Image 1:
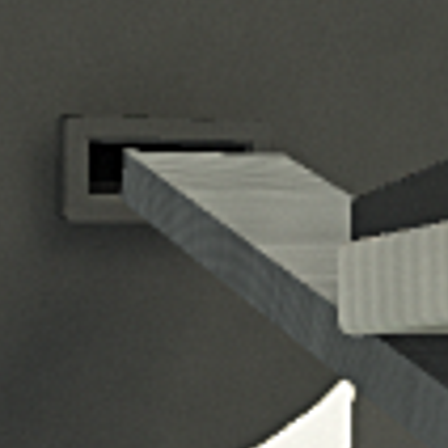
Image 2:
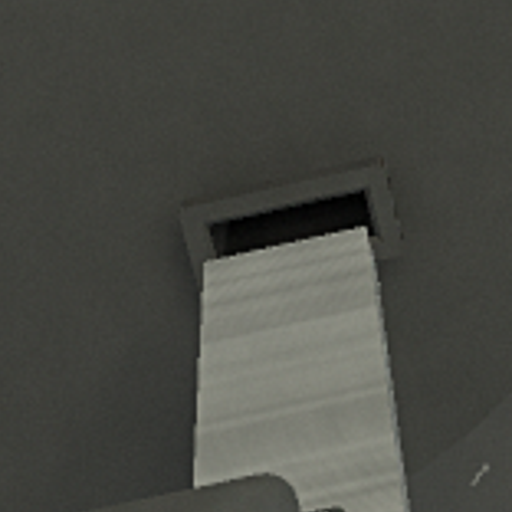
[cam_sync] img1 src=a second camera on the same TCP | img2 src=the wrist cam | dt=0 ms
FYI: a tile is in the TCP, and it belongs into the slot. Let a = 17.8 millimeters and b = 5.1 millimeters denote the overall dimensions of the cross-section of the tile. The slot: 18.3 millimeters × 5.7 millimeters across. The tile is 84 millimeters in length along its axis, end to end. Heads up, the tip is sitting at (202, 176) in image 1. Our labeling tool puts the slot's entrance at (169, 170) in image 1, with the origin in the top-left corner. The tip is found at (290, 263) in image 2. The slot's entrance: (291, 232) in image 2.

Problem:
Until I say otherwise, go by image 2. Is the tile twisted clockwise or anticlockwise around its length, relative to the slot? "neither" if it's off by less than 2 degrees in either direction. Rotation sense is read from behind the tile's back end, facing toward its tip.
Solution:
neither
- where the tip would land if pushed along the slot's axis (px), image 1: (170, 171)
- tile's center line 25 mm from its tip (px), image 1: (293, 240)
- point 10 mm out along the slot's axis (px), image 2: (289, 262)
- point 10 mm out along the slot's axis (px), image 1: (202, 175)
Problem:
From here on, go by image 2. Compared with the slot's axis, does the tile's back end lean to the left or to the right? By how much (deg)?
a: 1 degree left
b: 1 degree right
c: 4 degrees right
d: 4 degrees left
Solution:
c
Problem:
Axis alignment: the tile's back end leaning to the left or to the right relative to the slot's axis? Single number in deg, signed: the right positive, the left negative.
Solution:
4
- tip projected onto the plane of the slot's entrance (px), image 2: (292, 233)
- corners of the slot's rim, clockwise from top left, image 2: (207, 227), (364, 192), (375, 237), (219, 272)
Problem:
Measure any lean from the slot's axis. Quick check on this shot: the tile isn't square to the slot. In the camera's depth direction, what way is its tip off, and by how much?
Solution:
Toward the camera, 11°
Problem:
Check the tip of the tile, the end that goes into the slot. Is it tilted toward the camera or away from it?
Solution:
Toward the camera
